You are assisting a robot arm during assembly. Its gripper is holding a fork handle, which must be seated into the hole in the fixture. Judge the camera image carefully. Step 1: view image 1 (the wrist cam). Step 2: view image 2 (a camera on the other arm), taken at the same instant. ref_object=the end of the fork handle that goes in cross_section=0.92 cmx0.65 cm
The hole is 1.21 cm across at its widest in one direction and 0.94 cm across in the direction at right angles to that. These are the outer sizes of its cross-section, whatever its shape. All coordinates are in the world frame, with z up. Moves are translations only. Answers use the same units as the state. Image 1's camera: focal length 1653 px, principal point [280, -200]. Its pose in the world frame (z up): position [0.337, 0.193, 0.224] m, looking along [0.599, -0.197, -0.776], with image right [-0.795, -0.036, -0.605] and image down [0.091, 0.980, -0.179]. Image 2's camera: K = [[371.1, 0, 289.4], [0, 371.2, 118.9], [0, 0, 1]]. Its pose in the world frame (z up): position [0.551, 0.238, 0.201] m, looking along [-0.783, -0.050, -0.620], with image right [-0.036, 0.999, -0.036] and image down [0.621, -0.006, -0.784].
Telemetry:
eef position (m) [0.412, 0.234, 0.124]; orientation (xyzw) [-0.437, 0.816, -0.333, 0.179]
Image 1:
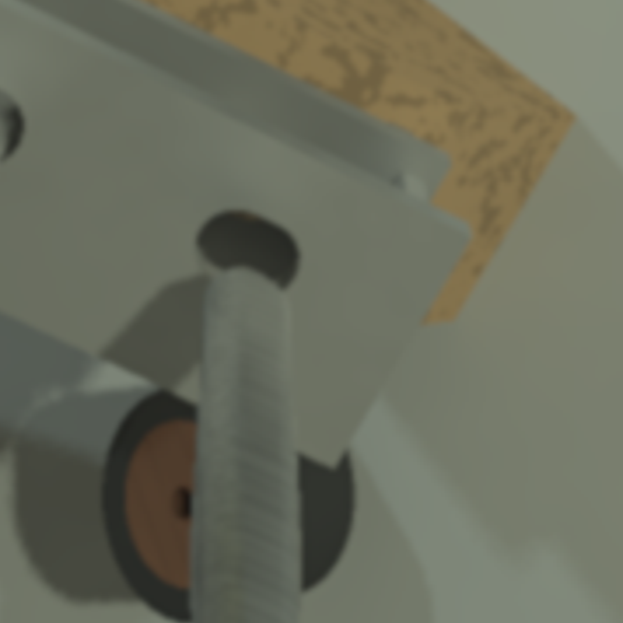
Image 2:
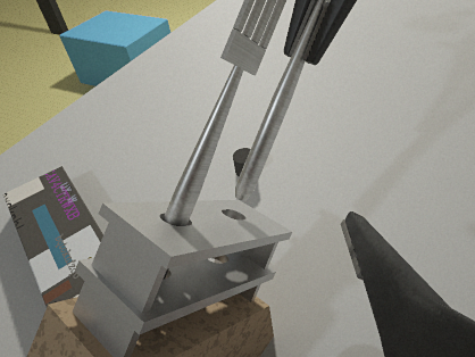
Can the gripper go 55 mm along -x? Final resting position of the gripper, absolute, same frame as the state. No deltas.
[0.357, 0.234, 0.124]
